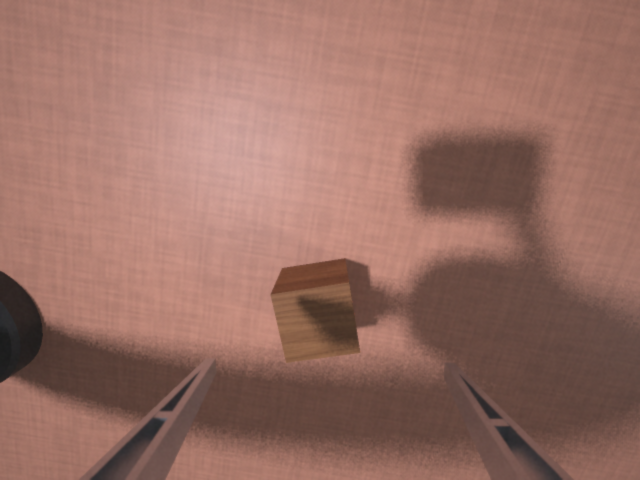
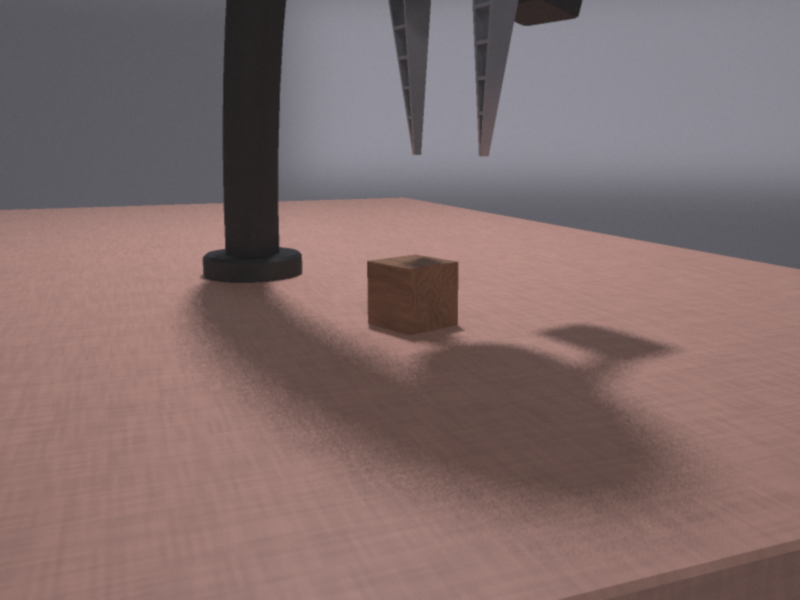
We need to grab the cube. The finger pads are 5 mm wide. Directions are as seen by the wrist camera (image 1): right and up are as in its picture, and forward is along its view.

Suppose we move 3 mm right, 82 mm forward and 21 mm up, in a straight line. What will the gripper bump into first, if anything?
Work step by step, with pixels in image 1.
Path of the gripper's tip: (328, 367) to (329, 274)
Height above the table: 110 mm to 25 mm
Nothing is in the way.
Answer: Nothing

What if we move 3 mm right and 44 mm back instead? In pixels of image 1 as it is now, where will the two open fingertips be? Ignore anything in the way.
(152, 459) and (556, 471)

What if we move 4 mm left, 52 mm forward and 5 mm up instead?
(242, 312) and (393, 314)

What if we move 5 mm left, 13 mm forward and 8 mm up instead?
(215, 330) and (417, 333)

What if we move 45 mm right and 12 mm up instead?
(354, 327) and (585, 330)

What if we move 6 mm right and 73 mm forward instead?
(269, 313) and (402, 315)
